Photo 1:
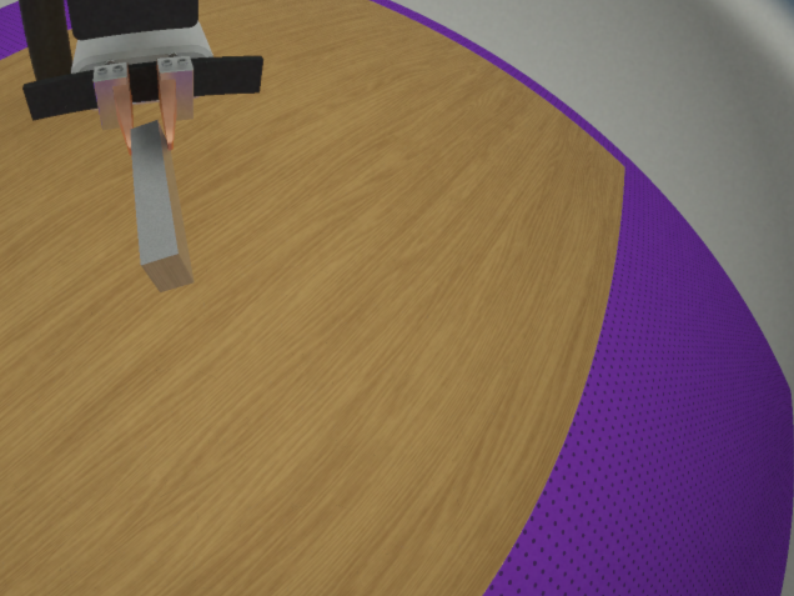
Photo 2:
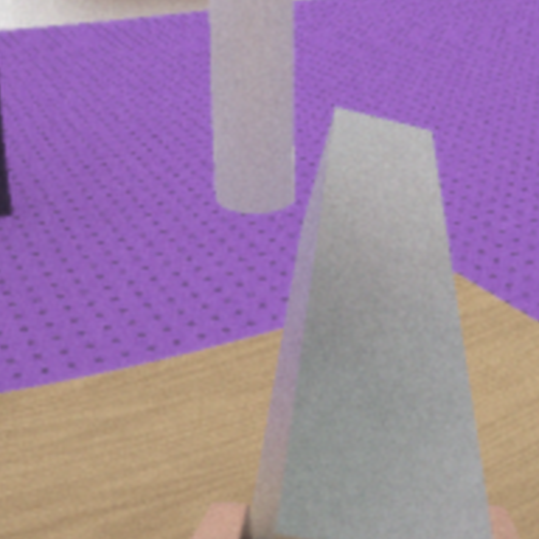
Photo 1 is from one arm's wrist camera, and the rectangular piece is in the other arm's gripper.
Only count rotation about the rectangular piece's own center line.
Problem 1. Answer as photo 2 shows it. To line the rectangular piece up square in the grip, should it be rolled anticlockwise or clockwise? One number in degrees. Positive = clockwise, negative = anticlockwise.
-15.2

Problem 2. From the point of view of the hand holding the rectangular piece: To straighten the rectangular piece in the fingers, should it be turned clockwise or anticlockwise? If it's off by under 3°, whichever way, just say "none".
Anticlockwise

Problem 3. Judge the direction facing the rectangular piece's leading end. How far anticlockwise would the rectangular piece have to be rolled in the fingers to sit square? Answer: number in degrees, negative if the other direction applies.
-15.2
